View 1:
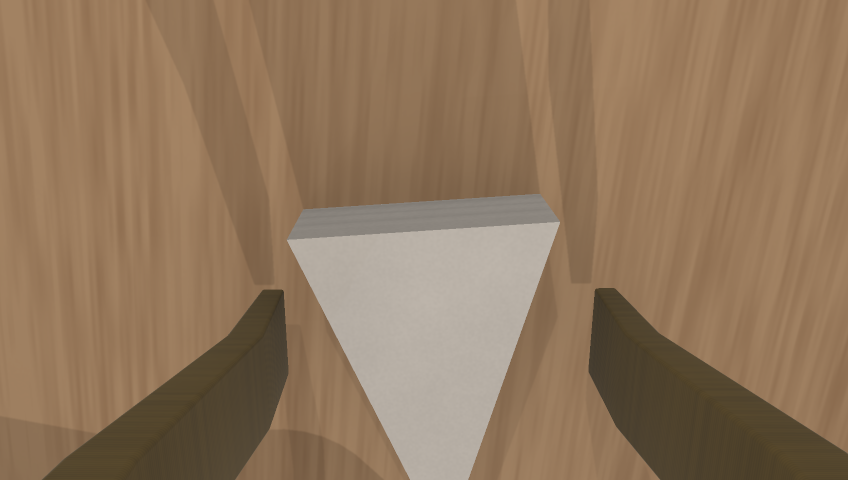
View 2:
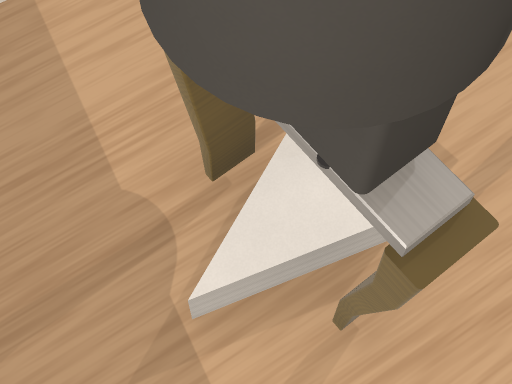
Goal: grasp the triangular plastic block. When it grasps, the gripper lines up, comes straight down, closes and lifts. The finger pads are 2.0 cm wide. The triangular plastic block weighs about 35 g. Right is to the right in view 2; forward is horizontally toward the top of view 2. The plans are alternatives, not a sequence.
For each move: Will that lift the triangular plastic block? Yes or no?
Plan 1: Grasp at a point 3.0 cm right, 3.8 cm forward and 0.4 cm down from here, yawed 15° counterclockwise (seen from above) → No
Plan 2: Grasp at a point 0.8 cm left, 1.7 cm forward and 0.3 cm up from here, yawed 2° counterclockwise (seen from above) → No
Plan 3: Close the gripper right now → Yes
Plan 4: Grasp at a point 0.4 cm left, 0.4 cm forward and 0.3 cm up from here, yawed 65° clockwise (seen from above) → No
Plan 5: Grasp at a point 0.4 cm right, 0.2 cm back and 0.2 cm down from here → Yes
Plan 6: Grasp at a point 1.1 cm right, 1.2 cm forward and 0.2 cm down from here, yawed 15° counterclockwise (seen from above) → Yes
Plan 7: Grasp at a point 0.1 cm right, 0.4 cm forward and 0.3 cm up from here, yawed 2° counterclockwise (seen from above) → Yes
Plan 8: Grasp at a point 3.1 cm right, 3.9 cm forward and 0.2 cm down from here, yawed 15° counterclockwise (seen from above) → No
